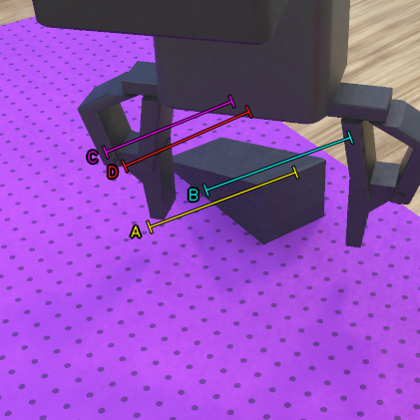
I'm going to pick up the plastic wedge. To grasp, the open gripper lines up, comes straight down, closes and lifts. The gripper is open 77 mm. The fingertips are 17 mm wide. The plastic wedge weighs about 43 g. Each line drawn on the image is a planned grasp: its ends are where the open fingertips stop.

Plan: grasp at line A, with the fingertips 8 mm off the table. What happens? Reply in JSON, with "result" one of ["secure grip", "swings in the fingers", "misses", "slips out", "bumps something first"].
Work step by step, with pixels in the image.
Open fingertips: (149, 227) and (295, 172)
Way in: clear.
The fingers overlap it by 17 mm from their tips.
Width at the pads: 33 mm
Once gripped, the pads press on it head-on.
Weight: about 43 g
Center of mass: (254, 181), 1 mm horizontally from the middle of where it's gripped
The pads can hold that.
Answer: {"result": "secure grip"}
